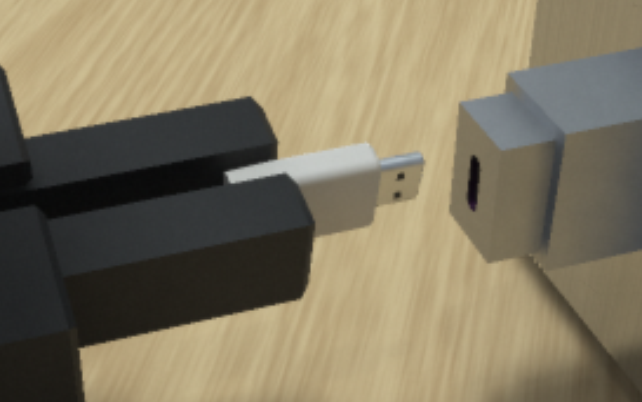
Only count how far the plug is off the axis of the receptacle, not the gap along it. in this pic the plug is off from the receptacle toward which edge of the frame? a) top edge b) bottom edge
a

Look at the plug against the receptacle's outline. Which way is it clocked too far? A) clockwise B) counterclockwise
A

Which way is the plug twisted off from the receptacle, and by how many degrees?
Clockwise, 12°
